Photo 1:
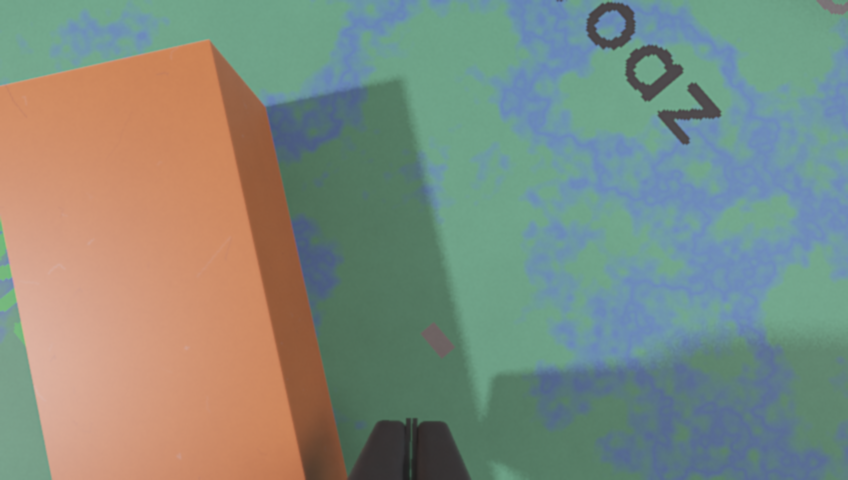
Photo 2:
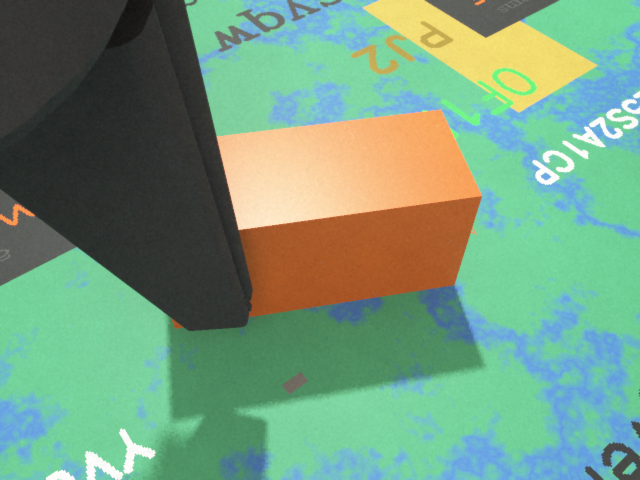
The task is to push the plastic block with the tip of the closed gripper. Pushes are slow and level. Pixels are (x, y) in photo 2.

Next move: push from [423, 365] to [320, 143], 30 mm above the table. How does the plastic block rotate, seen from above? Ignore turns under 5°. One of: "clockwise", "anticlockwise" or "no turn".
anticlockwise
